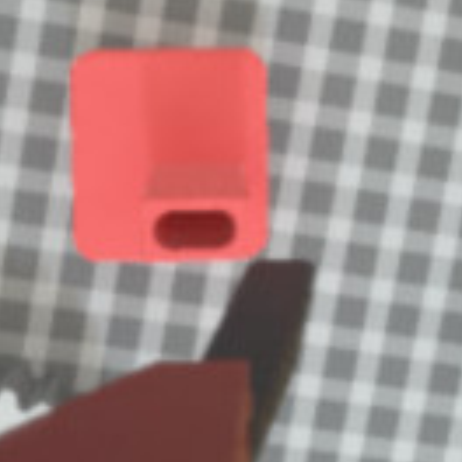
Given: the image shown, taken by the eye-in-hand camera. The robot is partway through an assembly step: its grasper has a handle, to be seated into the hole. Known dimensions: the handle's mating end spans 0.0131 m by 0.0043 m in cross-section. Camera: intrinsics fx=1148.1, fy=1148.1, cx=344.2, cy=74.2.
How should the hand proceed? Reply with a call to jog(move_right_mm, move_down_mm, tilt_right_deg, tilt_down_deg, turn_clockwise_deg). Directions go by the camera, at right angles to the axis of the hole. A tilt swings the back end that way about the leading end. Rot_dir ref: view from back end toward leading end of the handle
jog(-16.7, -0.8, 8, 4, 0)
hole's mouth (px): (195,230)
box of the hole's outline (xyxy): [152, 209, 237, 251]
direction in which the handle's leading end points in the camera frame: [0.02, -0.05, 1.00]

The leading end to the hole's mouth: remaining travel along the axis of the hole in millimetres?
Can't tell exactly from nearly end-on: about 5 to 30 mm. A look from the side would settle it.
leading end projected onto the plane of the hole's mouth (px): (275,231)
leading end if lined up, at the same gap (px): (192,265)
